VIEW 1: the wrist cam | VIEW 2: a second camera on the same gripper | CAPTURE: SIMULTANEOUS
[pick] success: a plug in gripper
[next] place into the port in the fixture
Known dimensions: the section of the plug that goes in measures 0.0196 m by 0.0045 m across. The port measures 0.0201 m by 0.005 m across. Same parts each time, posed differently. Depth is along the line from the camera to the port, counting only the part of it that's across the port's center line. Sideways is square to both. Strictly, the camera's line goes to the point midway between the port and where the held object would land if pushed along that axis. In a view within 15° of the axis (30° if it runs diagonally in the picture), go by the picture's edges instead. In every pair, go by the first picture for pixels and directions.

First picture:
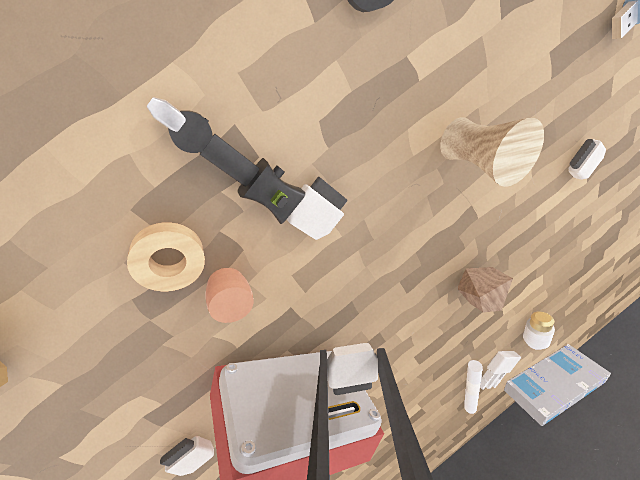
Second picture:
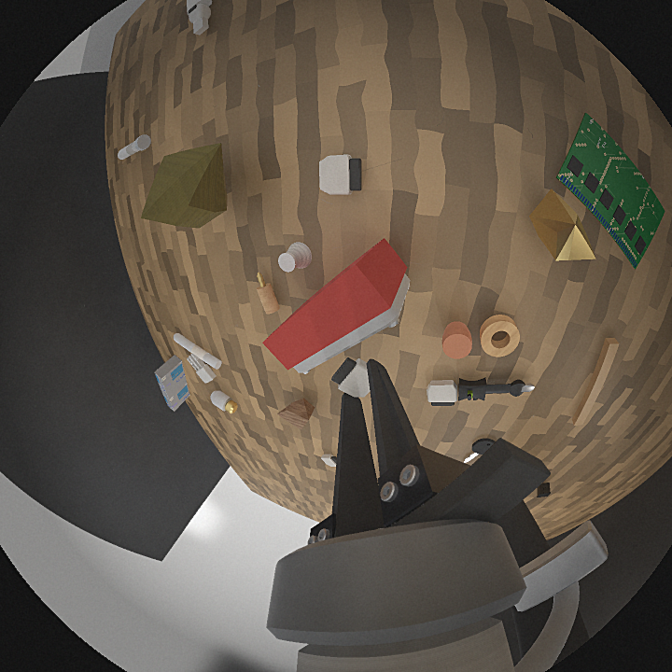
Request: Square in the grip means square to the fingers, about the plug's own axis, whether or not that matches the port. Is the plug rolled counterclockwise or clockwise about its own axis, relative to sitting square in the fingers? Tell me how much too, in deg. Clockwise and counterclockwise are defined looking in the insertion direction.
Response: counterclockwise, 10.7 degrees
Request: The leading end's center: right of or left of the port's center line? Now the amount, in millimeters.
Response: right, 0.7 mm

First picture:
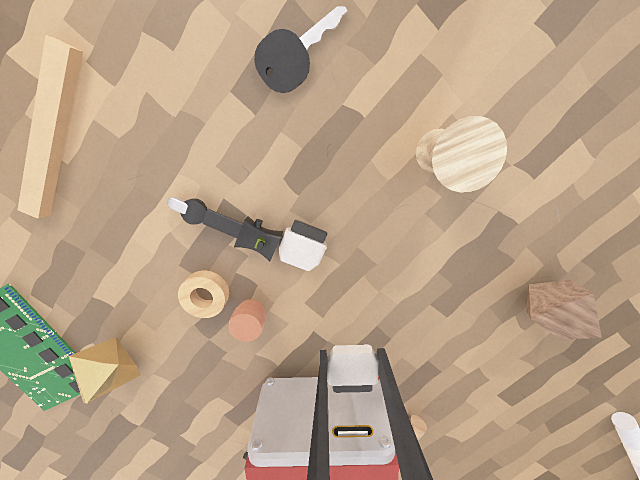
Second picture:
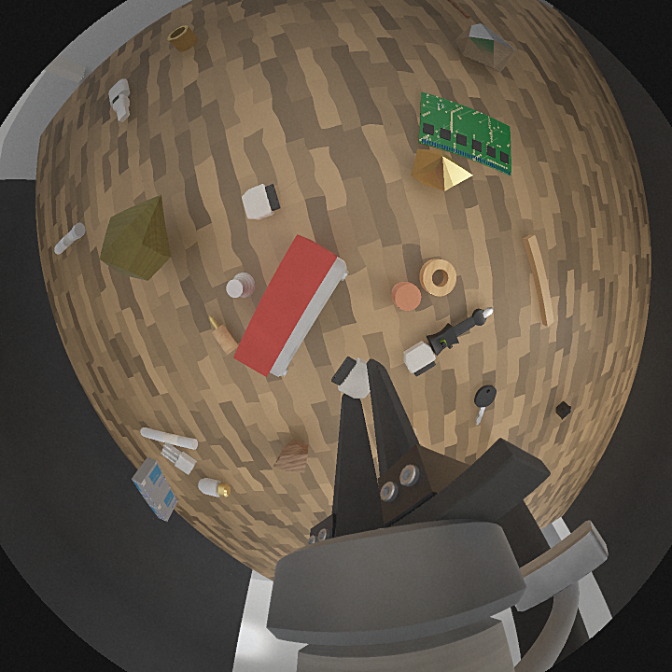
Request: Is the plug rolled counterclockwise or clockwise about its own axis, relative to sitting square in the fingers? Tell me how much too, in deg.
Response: 0.0 degrees
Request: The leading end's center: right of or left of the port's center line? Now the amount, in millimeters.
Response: 0.0 mm

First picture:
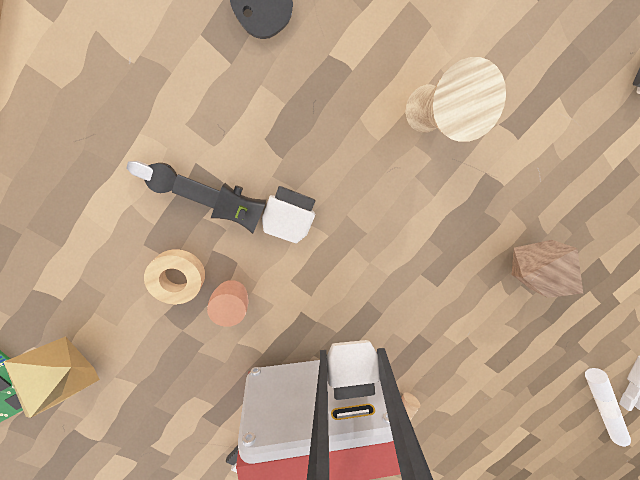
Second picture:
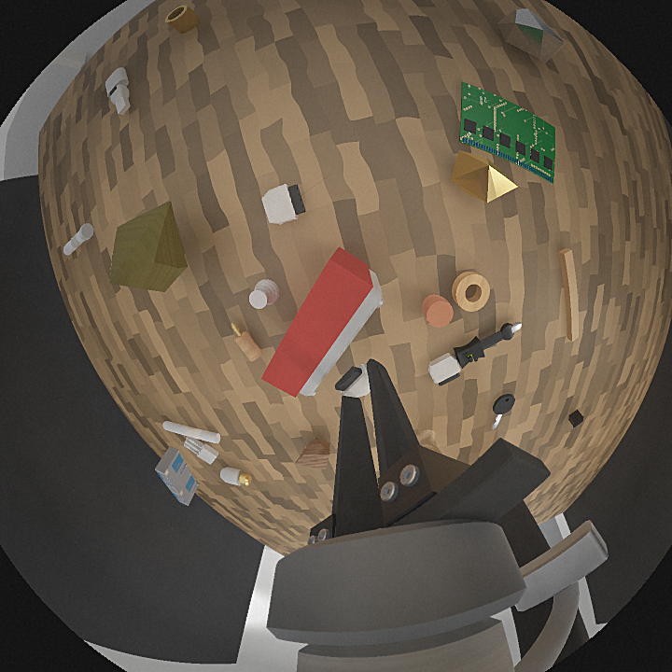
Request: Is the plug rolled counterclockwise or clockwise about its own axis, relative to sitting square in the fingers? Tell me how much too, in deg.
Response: counterclockwise, 10.7 degrees
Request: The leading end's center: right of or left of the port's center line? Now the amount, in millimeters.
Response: right, 0.9 mm

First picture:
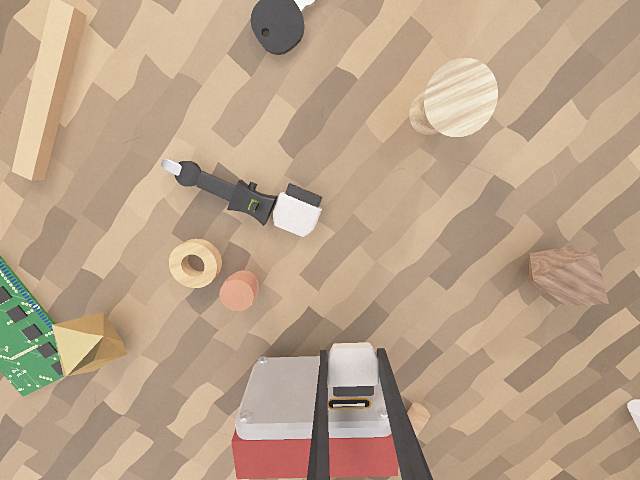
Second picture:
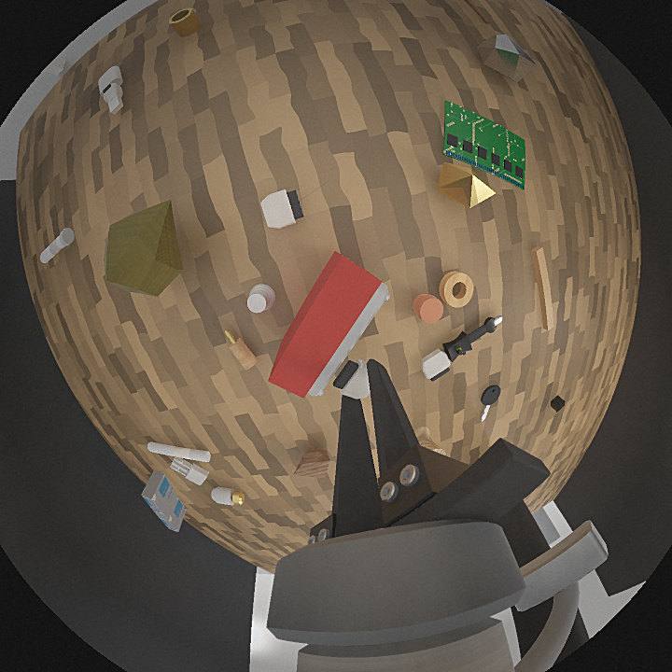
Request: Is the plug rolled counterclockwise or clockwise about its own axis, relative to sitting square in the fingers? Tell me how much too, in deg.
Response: 0.0 degrees
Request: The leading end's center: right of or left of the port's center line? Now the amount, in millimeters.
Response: right, 2.2 mm

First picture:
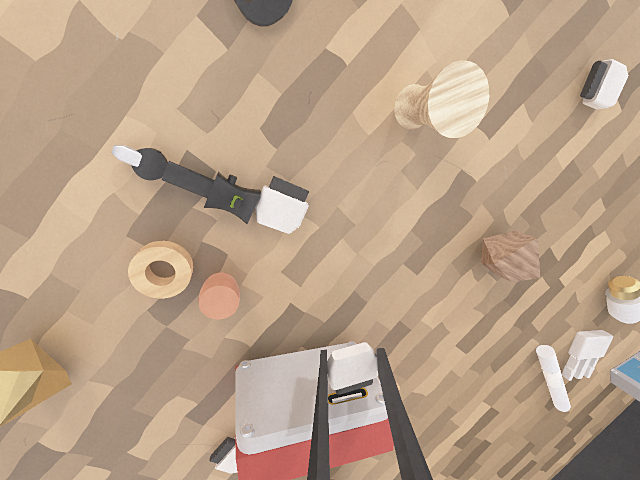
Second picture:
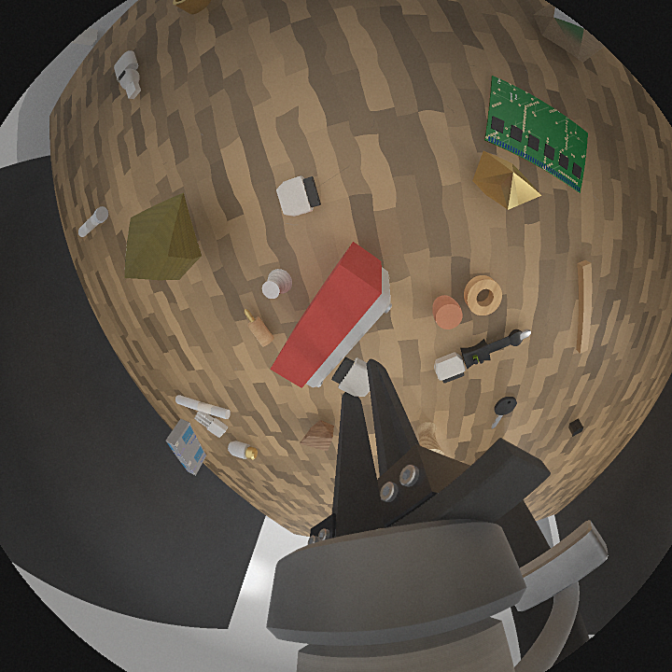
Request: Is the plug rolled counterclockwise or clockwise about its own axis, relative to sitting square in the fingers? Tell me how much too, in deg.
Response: counterclockwise, 14.4 degrees
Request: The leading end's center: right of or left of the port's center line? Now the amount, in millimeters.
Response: right, 3.3 mm
